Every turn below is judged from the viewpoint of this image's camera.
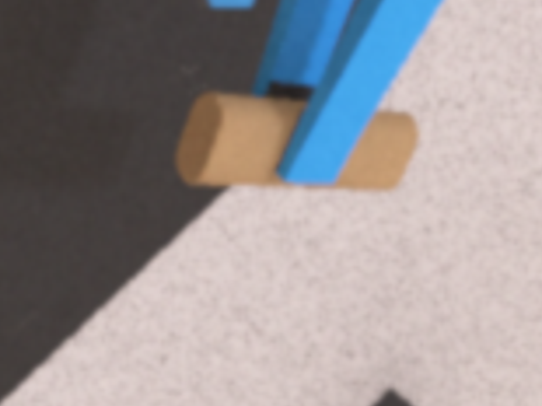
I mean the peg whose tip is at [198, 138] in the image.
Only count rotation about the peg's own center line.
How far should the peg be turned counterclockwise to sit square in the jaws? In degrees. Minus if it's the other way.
-3
